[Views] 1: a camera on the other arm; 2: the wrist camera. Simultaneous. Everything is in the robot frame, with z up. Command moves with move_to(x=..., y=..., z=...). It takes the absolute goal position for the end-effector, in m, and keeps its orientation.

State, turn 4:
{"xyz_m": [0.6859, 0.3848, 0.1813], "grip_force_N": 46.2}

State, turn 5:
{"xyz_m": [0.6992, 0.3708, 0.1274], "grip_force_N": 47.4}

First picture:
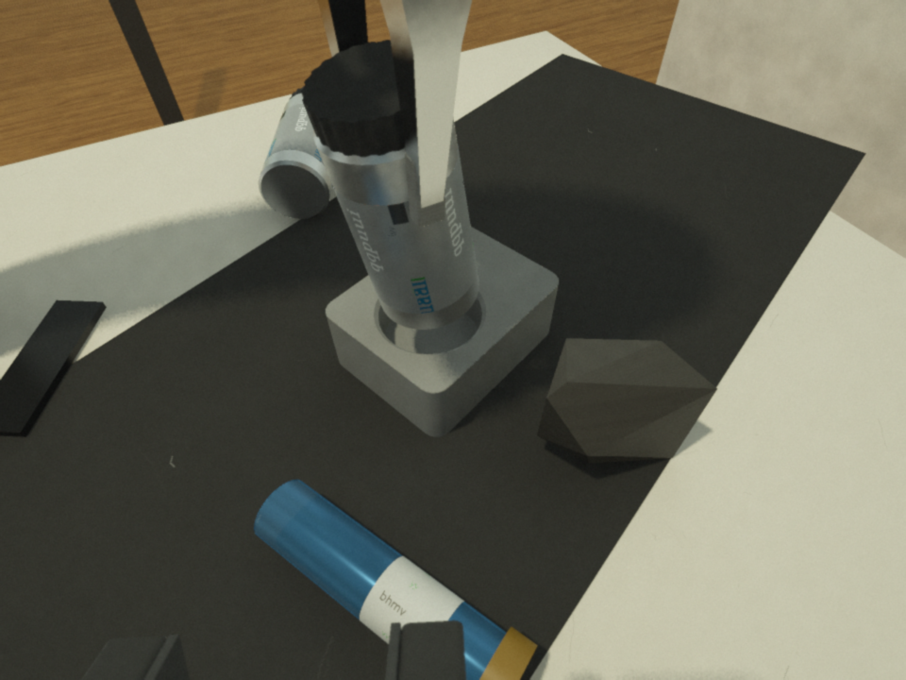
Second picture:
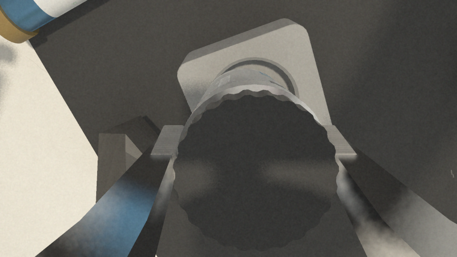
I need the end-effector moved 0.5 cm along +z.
move_to(x=0.6992, y=0.3708, z=0.1324)
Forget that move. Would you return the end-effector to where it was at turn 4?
move_to(x=0.6859, y=0.3848, z=0.1813)
